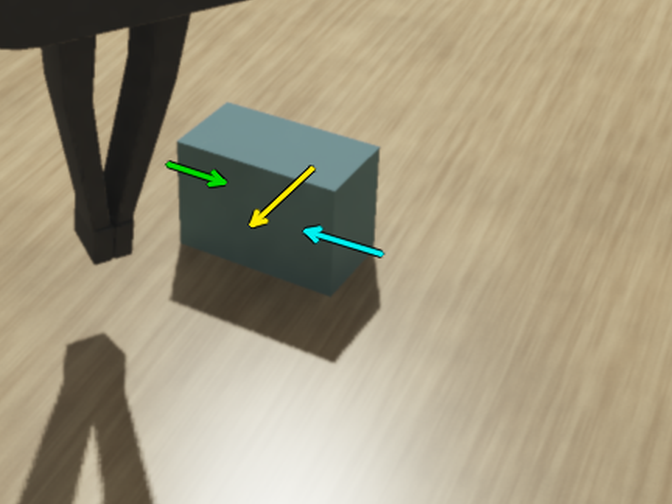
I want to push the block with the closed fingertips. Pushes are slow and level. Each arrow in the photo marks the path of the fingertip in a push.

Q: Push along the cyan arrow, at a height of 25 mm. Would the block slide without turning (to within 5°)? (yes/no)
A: no
